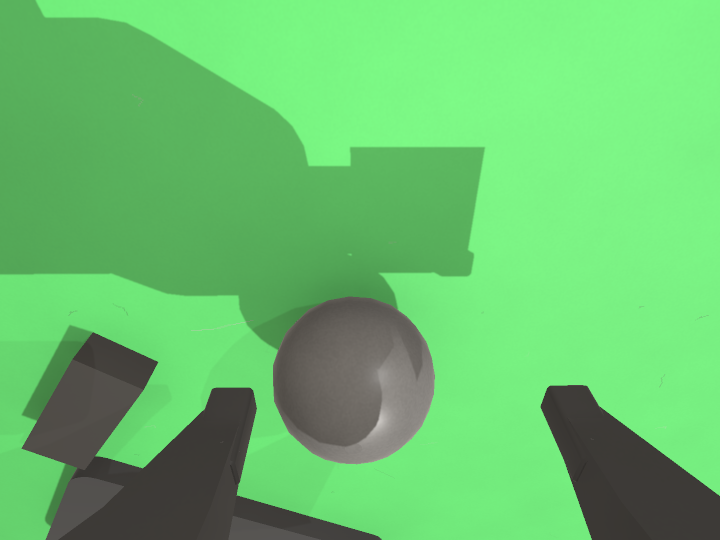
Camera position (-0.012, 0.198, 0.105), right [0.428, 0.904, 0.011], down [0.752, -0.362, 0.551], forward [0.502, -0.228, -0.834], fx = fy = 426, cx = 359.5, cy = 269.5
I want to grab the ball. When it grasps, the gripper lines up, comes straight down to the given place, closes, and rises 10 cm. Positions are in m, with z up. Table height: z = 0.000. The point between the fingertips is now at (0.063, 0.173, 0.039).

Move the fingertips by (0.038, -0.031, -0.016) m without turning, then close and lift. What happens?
The fingers miss it, and close on air.

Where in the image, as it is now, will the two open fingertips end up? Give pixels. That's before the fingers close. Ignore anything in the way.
(248, 458) and (453, 457)
